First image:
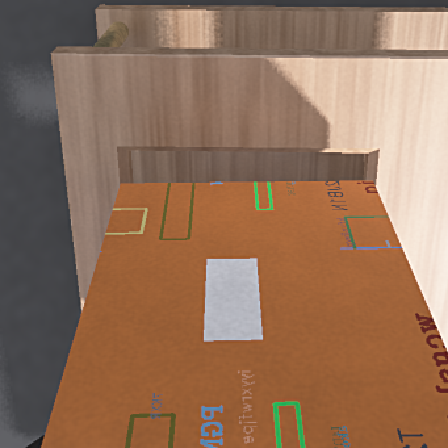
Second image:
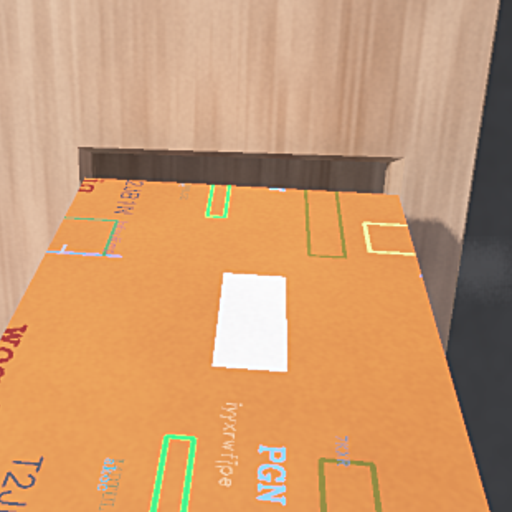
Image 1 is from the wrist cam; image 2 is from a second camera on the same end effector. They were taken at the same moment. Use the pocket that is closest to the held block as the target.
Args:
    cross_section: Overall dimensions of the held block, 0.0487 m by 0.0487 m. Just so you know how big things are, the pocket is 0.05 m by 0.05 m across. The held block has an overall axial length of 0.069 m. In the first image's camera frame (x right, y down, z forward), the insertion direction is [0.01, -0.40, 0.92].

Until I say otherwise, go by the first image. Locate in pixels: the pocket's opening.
(247, 257)
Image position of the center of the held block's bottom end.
(246, 283)
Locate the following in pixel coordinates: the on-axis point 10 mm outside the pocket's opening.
(246, 285)
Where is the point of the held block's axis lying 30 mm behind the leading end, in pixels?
(252, 395)
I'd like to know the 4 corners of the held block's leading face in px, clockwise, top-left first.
(123, 184), (369, 181), (351, 367), (139, 371)
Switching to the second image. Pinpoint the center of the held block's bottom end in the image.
(234, 316)
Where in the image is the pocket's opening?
(235, 290)
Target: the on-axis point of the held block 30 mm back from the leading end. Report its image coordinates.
(221, 449)
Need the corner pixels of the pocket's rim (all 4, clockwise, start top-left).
(89, 157), (392, 167), (365, 408), (99, 395)
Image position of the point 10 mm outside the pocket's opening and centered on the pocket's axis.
(234, 324)
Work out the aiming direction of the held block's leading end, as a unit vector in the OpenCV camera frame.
[0.11, -0.36, 0.93]
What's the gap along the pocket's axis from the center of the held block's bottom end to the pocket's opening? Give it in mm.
8 mm
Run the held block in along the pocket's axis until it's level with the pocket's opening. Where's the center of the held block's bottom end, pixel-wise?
(235, 287)
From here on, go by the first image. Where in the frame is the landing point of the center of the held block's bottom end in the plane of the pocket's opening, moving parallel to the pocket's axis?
(247, 260)
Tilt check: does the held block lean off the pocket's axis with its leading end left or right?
Left
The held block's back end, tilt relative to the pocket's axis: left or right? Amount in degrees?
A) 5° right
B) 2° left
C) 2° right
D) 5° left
C
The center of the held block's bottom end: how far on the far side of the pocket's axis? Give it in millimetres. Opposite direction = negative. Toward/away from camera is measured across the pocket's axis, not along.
+1
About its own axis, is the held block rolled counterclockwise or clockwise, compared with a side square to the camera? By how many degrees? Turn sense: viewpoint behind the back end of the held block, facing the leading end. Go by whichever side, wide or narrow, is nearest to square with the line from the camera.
Clockwise, 3°
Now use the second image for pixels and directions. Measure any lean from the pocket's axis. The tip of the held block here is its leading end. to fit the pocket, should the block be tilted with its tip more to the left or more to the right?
left
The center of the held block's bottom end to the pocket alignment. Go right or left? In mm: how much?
0 mm
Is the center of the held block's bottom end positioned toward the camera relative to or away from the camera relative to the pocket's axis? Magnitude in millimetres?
Toward, 1 mm
